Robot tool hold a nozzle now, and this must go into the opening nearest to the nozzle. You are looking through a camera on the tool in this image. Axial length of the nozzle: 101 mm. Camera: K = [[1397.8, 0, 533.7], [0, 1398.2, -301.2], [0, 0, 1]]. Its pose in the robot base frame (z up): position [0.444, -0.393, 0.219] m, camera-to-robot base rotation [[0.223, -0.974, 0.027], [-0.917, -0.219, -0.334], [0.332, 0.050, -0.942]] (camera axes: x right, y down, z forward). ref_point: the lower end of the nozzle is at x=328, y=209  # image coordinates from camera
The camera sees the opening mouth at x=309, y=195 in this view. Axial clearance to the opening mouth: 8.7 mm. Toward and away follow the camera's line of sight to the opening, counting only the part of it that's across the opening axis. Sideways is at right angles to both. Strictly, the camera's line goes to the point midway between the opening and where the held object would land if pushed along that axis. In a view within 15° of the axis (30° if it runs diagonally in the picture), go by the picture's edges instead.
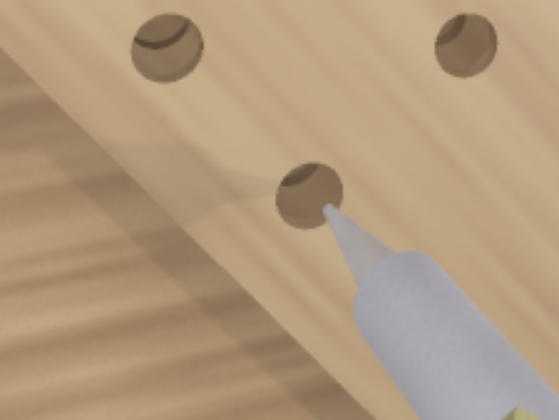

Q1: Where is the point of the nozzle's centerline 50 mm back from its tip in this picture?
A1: x=468, y=384
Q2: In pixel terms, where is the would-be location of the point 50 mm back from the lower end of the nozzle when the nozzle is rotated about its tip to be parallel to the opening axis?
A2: x=428, y=412
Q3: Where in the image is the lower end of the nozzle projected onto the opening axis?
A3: x=321, y=221
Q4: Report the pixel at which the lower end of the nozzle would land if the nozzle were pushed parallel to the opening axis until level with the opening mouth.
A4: x=316, y=184
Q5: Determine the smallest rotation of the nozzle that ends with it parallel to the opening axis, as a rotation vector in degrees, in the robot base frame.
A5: [-4, -3, 0]
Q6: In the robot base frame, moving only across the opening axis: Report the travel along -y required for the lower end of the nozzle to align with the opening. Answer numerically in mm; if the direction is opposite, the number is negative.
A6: -0.5
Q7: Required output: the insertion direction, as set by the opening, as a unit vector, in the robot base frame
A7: [0.00, 0.00, -1.00]
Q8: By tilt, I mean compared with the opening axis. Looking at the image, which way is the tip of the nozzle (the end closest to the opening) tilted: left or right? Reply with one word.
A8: left
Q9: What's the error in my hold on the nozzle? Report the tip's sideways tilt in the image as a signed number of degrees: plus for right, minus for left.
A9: -5°
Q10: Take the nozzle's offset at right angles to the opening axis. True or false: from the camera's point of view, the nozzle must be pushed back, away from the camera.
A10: True
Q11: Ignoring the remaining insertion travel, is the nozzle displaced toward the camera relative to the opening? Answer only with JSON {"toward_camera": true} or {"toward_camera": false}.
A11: {"toward_camera": true}
